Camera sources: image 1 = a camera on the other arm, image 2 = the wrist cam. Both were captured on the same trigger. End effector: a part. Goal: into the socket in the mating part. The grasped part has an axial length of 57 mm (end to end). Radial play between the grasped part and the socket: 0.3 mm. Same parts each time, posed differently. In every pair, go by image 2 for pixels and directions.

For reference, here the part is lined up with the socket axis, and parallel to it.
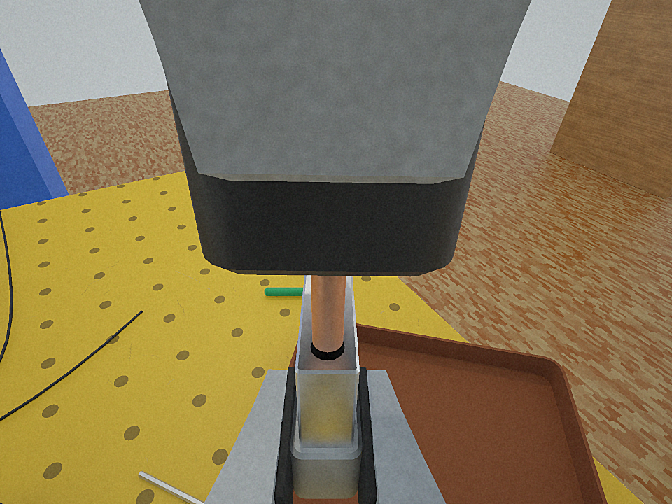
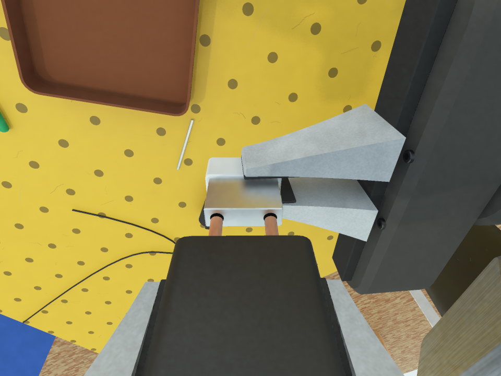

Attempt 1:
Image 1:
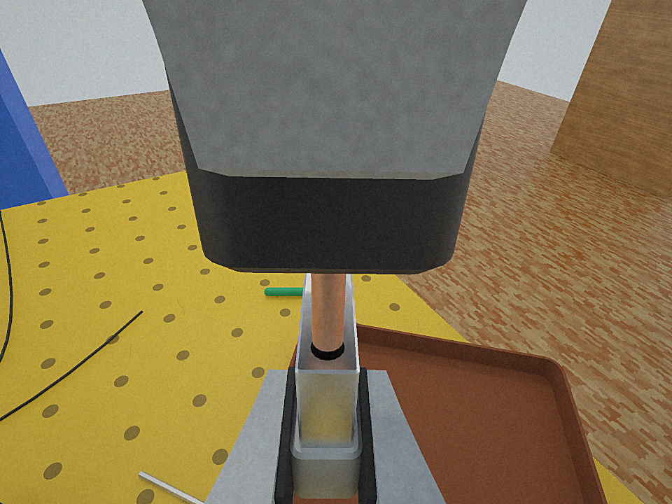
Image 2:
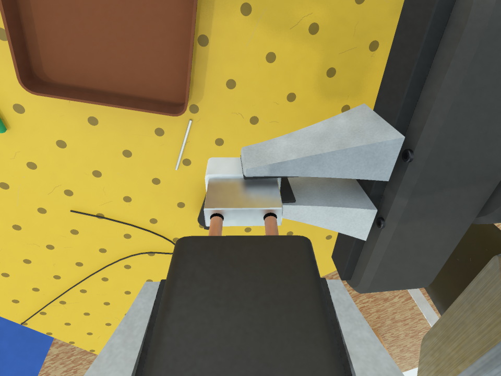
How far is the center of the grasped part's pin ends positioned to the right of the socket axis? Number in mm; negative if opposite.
0.0
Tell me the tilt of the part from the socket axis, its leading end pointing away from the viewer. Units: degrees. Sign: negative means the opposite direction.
0
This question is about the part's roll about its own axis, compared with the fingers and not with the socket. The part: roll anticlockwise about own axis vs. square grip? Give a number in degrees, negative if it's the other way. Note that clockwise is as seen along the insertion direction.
0
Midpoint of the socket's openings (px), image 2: (243, 218)
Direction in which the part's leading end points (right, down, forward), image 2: [-0.02, -0.60, 0.80]
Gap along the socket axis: 0.9 mm
